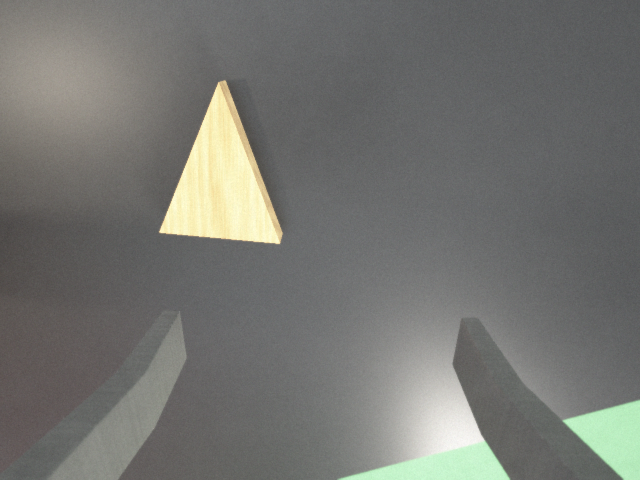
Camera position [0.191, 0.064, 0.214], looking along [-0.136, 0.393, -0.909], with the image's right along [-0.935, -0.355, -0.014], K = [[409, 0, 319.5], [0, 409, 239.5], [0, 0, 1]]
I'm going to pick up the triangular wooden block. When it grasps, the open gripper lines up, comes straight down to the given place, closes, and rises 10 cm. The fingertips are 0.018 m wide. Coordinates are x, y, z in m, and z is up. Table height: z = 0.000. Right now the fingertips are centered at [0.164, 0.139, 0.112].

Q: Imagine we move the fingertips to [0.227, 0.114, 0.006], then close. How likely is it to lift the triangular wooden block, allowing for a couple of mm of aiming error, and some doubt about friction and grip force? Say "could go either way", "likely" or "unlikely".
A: likely

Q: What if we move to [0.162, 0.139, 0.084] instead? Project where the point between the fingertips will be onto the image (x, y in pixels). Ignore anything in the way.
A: [327, 293]
